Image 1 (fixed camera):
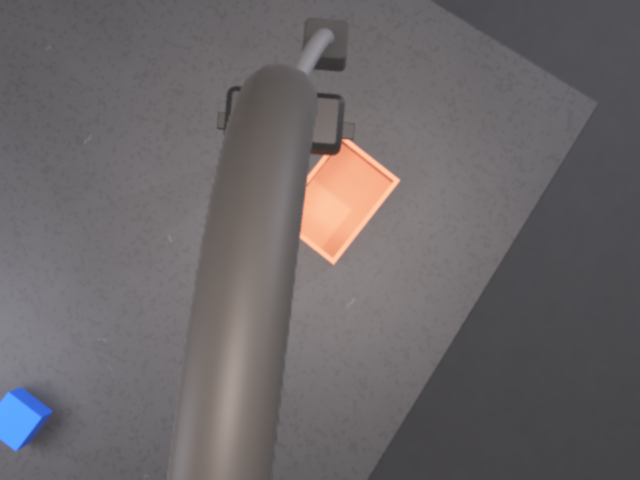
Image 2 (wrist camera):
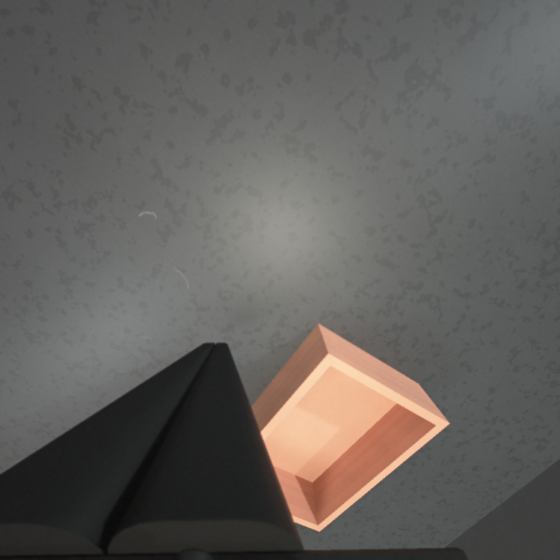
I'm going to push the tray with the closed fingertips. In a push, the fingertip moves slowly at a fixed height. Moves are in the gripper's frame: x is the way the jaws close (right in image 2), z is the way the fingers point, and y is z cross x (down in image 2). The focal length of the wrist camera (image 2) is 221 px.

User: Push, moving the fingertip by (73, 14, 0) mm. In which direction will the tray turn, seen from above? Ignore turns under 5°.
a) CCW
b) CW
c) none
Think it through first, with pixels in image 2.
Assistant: The push goes from (215, 345) to (375, 369).
In image 2, it goes mostly right.
The center of mass is at (317, 428).
The push's line passes above the center of mass.
Pushing right, above the center of mass, turns it clockwise.
Answer: b
